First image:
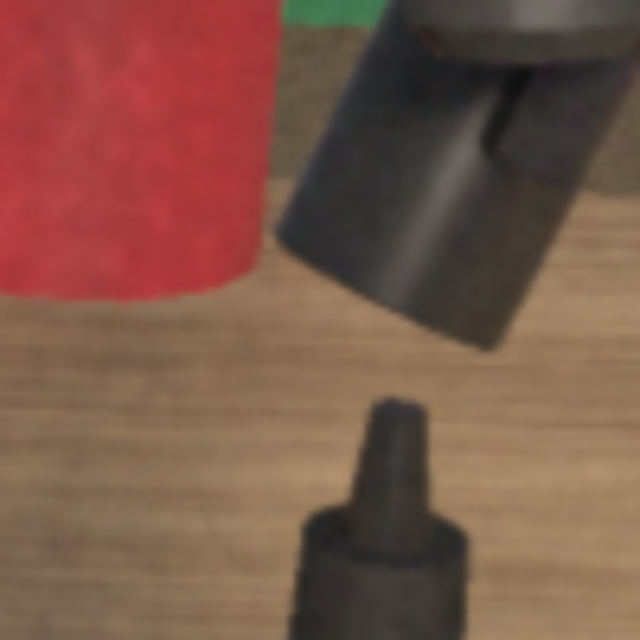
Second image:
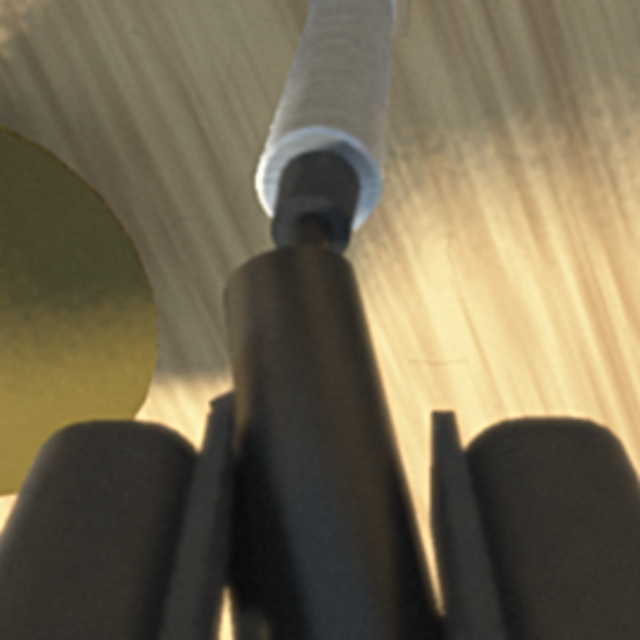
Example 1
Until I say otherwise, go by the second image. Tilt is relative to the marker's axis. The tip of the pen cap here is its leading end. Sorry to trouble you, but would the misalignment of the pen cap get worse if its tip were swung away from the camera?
No
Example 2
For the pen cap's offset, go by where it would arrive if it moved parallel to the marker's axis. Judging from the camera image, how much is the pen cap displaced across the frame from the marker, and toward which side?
1 mm toward the left
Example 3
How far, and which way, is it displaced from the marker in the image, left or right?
1 mm left
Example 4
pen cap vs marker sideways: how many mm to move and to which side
1 mm, right
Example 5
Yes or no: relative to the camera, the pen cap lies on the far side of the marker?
No
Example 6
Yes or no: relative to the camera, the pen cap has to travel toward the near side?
No
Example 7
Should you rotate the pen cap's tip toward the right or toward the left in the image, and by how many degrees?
Toward the right, 17°
